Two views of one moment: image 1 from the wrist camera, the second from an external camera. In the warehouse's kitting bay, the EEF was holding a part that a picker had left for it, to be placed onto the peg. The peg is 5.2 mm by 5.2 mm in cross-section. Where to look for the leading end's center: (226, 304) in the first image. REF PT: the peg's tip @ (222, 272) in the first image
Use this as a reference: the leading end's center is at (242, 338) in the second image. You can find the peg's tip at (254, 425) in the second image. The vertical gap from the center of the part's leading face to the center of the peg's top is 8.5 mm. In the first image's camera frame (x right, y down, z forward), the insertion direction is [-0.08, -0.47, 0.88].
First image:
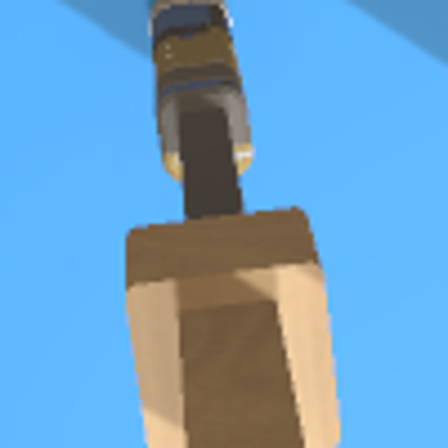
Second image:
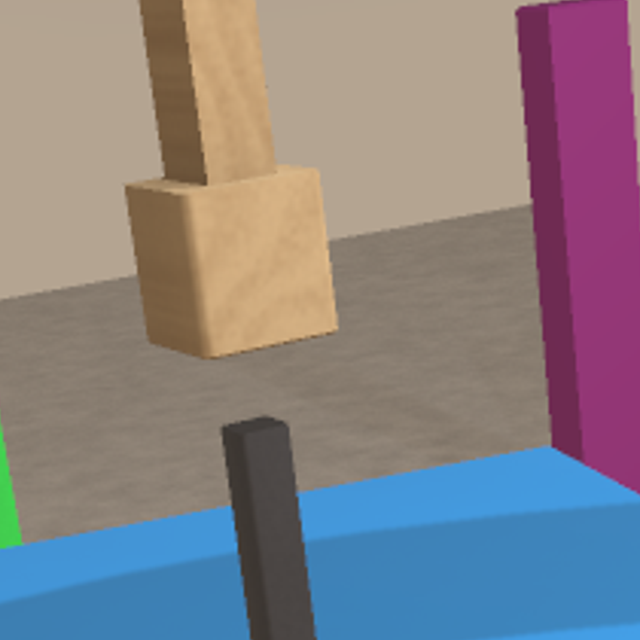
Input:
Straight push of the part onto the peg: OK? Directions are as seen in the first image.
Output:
Yes. It's lined up and straight, so push it straight on.
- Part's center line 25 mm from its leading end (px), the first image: (241, 418)
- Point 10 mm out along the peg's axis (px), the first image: (227, 310)
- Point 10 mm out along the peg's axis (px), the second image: (240, 322)
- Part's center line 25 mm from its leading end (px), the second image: (205, 65)
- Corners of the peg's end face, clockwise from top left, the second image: (218, 426), (266, 415), (290, 423), (241, 434)
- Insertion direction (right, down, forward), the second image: [0.10, 0.92, 0.38]
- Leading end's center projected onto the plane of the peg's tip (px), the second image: (254, 425)
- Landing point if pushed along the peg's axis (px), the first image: (222, 272)
